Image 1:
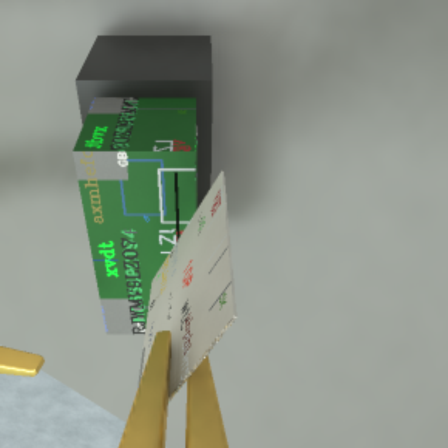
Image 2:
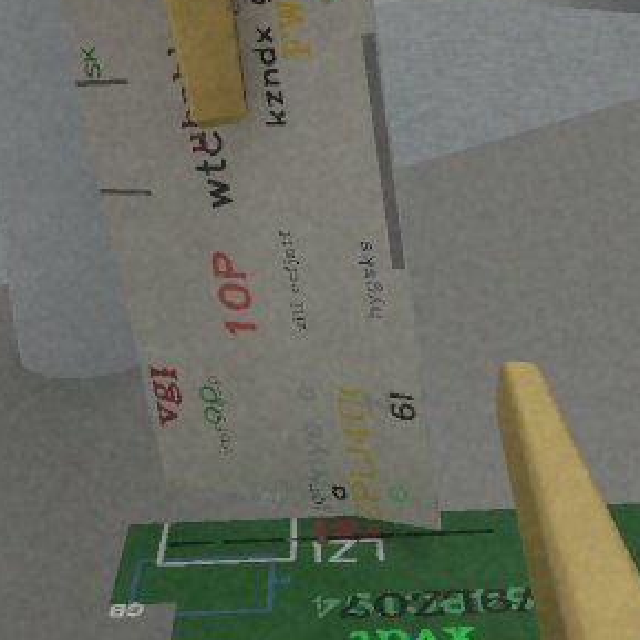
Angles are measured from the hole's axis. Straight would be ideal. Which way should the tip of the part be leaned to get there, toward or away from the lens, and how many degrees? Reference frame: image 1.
Toward the lens, 5.6°
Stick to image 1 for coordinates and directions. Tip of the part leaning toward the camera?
No
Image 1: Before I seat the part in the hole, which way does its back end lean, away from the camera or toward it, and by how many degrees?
Toward the camera, by 5.6 degrees.
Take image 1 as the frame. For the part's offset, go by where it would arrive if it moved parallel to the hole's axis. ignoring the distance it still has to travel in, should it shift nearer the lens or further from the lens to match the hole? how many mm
further from the lens, 5.9 mm
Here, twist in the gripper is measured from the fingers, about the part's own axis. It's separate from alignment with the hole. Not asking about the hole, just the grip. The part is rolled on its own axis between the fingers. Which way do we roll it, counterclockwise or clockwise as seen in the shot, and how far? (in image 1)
Counterclockwise, 30.7°
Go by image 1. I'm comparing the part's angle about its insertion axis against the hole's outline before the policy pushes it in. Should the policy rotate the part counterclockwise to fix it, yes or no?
Yes.
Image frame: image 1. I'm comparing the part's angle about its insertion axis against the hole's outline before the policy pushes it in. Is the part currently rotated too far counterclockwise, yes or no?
No.
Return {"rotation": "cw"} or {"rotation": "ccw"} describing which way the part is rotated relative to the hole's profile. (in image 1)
{"rotation": "cw"}
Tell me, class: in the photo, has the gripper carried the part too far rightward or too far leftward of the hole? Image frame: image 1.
It has carried it too far rightward.
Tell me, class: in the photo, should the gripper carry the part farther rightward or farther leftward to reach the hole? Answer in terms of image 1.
It should carry it farther leftward.
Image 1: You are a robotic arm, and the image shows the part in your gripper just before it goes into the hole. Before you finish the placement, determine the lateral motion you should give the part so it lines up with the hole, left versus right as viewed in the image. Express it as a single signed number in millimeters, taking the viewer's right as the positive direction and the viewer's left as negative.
-2.7 mm
